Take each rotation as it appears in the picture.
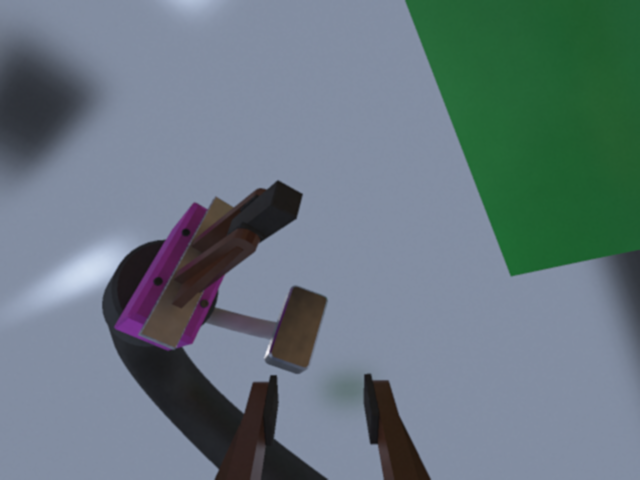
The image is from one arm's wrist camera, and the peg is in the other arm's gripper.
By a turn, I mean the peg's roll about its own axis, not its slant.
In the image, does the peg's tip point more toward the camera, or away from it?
toward
